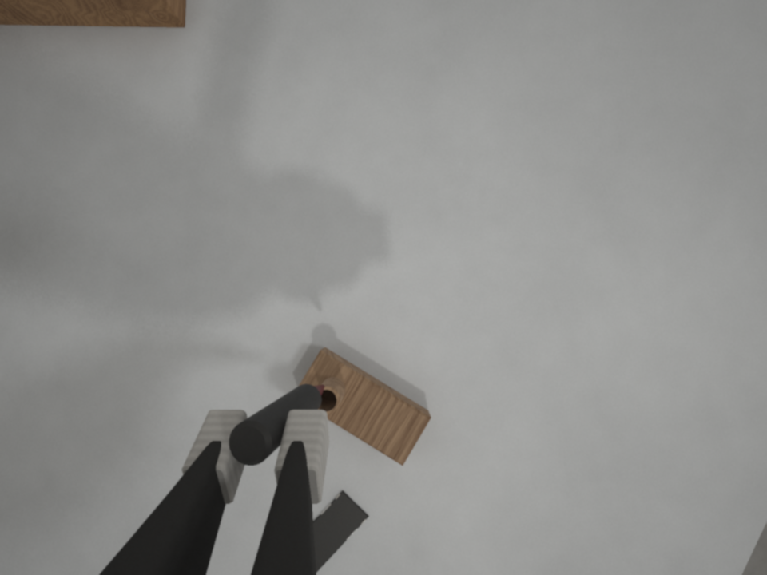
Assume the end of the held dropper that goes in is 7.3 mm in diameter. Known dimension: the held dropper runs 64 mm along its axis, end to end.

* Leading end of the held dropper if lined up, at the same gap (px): [322, 404]
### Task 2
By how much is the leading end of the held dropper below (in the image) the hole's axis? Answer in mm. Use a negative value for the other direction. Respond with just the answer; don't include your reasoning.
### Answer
-6.3
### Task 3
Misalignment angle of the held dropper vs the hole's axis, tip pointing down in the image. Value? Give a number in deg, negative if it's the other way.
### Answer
-1
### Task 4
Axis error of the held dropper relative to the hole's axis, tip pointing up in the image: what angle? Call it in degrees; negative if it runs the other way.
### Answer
1
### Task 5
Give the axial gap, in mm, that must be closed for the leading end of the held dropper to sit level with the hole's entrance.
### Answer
Hard to tell from nearly end-on: about 5 to 23 mm. A side view would settle it.
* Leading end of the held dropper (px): [322, 386]
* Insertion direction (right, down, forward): [0.01, 0.05, 1.00]
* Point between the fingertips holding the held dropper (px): [270, 426]
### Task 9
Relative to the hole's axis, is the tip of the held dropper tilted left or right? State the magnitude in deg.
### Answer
Right, 5 degrees
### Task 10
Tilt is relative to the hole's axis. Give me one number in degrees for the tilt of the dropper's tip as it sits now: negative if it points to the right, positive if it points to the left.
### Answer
-5°
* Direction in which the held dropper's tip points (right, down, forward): [0.10, 0.04, 0.99]
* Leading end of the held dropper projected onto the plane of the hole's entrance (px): [325, 383]
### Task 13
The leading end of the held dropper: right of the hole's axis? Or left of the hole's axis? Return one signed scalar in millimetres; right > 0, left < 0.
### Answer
-0.1
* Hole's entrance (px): [325, 400]
